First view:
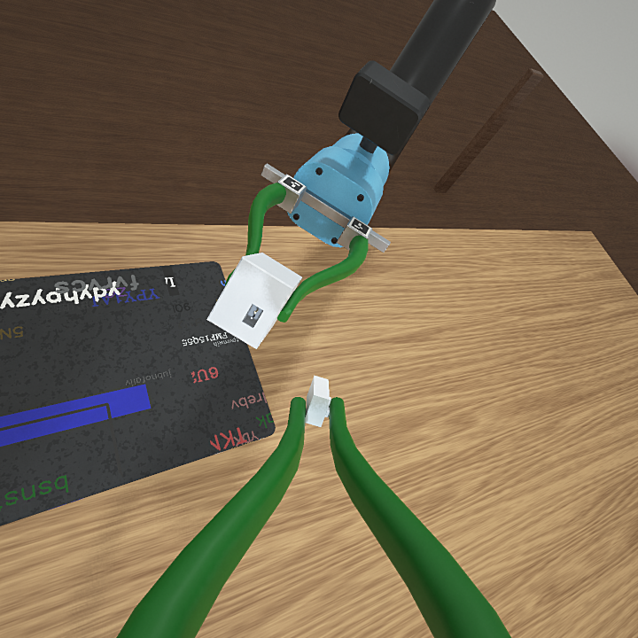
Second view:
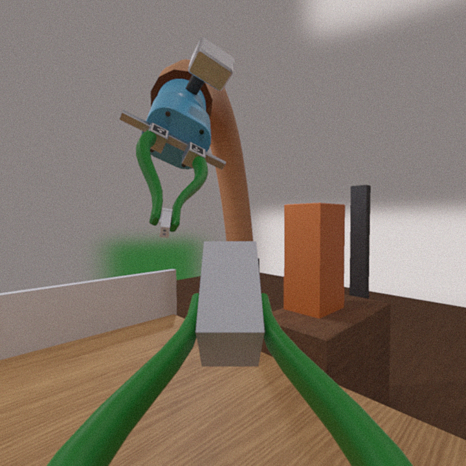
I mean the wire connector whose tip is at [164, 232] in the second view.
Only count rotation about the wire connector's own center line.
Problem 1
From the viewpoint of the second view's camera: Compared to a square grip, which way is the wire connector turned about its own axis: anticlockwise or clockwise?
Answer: Anticlockwise
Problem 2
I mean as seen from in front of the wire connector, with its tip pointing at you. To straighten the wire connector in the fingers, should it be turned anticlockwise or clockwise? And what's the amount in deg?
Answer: 18° clockwise
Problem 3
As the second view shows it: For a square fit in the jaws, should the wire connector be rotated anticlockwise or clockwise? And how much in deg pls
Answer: 18° clockwise
